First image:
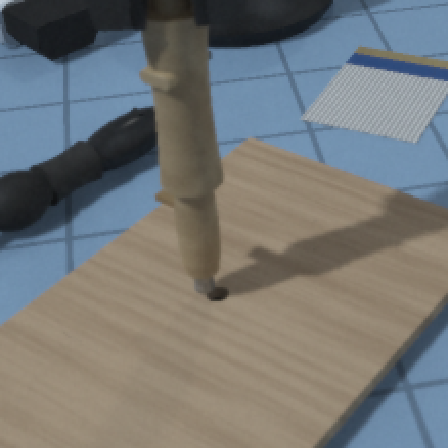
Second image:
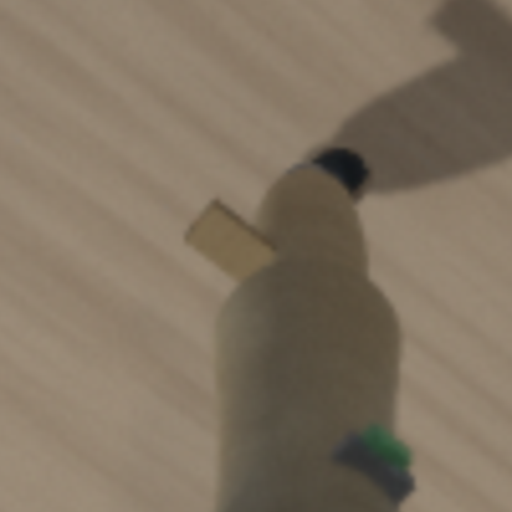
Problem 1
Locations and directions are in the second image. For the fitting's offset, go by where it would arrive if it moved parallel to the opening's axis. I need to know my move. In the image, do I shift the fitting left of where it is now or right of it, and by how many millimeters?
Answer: Right of it, 2.2 mm
